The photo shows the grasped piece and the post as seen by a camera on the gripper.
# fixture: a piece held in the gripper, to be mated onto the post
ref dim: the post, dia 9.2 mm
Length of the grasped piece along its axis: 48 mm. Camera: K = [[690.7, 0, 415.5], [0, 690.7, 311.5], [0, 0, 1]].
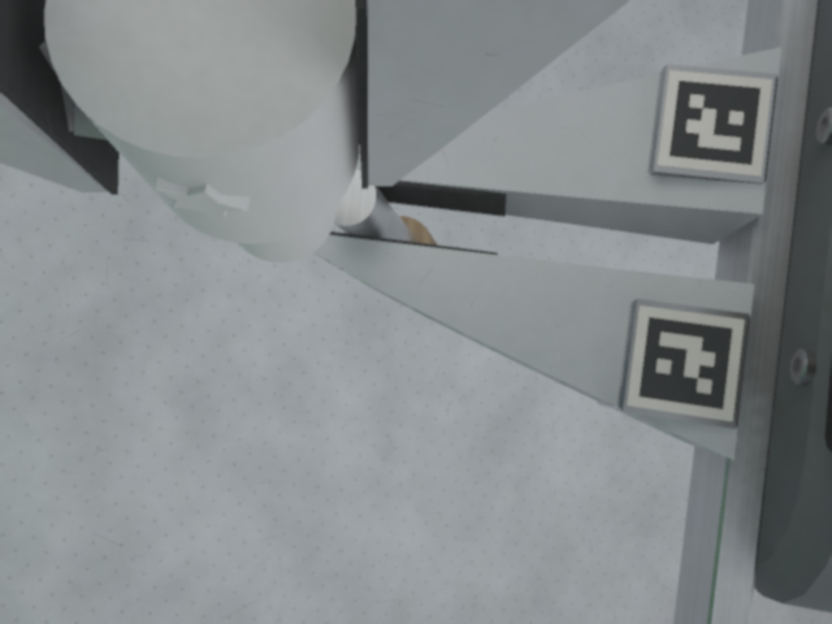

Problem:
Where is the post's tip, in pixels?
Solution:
(347, 197)
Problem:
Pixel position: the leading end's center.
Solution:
(281, 211)
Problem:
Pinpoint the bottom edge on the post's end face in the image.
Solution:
(347, 225)
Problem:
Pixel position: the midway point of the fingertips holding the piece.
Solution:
(241, 132)
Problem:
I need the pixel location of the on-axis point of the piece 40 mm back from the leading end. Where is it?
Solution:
(224, 67)
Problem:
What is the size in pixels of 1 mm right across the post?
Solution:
6.1
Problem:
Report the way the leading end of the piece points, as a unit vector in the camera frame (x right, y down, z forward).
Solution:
[-0.07, 0.17, 0.98]
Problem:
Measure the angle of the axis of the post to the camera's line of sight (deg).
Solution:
21 deg
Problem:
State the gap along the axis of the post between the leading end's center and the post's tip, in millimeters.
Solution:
10.9 mm
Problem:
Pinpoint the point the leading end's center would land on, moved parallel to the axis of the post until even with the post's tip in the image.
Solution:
(305, 227)
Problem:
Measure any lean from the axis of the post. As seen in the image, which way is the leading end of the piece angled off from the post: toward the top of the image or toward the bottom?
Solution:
bottom
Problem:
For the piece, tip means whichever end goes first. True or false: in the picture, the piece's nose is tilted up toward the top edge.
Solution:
False
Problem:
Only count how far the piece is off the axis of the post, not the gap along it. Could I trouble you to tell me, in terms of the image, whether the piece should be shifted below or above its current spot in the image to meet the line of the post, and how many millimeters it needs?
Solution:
Above, 4.7 mm
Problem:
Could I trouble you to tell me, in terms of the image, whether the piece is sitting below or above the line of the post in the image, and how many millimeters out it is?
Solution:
Below, 4.7 mm
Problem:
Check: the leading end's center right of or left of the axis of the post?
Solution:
Left
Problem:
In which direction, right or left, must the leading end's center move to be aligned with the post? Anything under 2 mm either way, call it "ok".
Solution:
Right
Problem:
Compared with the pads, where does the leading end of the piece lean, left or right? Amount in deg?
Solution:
0 deg
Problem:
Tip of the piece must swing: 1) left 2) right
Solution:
2
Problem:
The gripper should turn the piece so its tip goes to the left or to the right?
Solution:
So the tip goes to the right.
